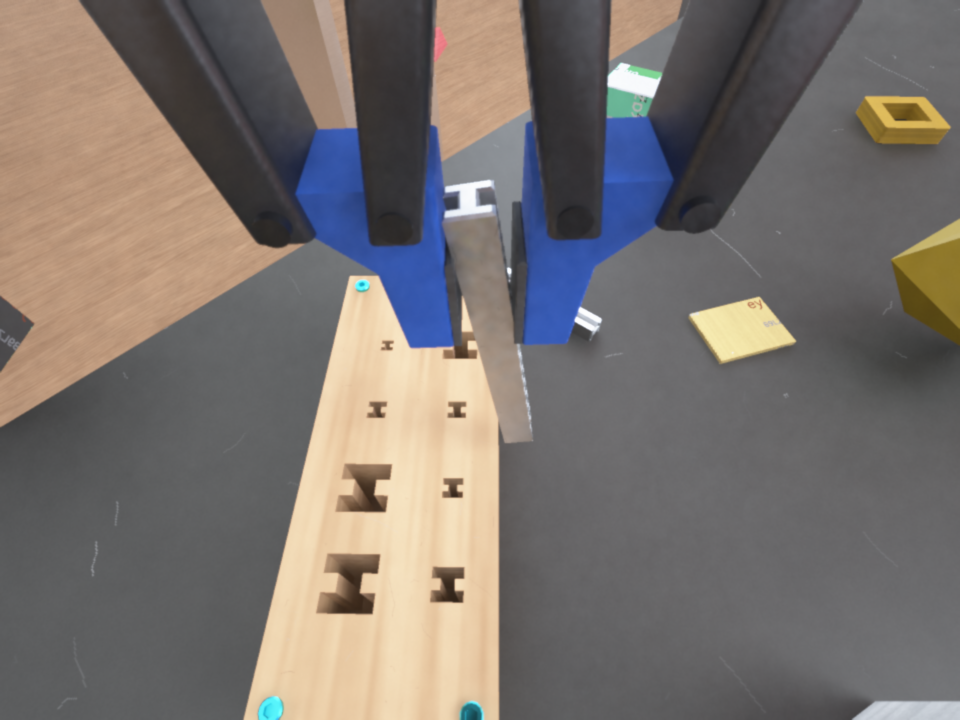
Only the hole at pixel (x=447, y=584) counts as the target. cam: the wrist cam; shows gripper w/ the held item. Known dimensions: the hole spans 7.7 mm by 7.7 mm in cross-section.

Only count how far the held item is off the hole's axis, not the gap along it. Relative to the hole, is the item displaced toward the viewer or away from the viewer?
Away from the viewer
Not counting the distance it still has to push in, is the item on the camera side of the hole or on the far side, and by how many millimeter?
On the far side, 34.8 mm.
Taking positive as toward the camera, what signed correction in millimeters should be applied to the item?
+34.8 mm
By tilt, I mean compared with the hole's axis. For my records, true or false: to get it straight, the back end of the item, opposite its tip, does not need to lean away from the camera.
False
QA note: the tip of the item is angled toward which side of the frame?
Right
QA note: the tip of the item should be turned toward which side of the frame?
Left
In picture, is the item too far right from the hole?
Yes
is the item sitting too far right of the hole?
yes
